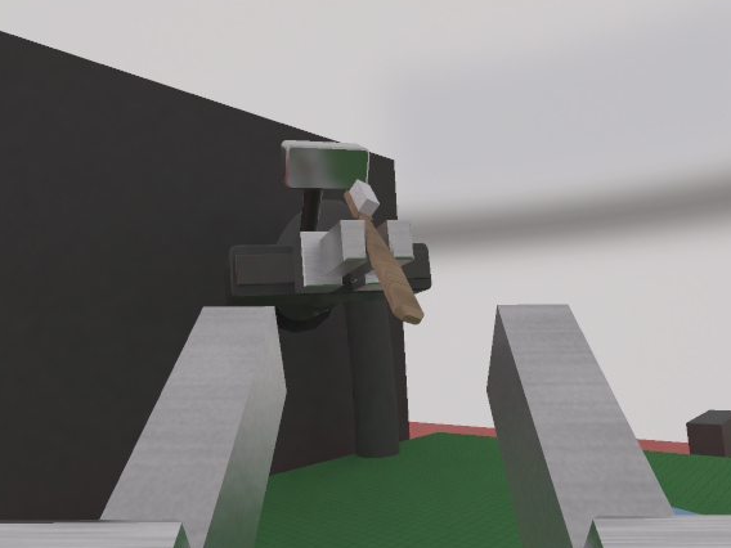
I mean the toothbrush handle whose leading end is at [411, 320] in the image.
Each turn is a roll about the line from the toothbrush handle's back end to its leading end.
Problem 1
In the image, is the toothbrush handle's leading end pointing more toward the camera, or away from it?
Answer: Toward
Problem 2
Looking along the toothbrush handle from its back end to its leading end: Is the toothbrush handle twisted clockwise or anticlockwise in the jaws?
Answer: Anticlockwise
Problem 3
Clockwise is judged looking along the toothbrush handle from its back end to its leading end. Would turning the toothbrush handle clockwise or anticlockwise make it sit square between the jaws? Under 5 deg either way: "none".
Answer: Clockwise
